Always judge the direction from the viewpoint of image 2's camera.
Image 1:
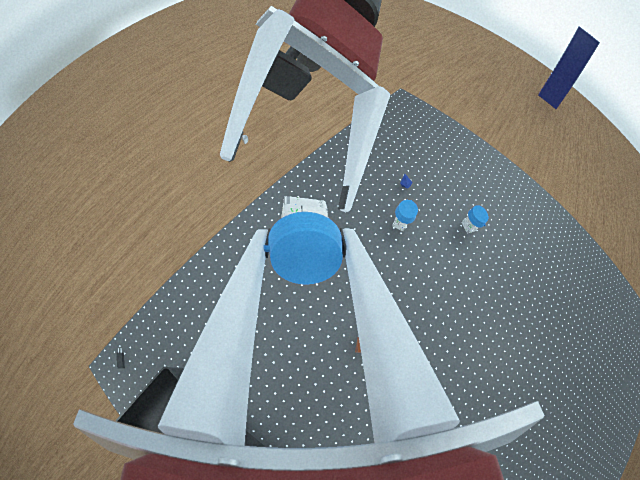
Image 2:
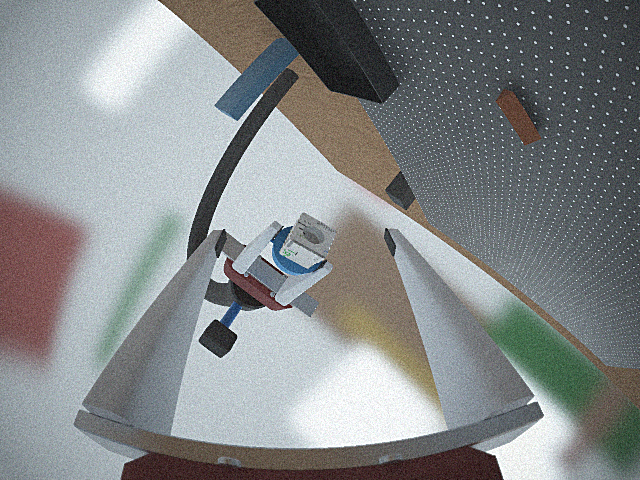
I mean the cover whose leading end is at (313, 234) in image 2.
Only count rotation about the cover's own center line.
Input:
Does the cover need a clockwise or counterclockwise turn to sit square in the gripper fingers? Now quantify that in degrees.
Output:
clockwise, 9°
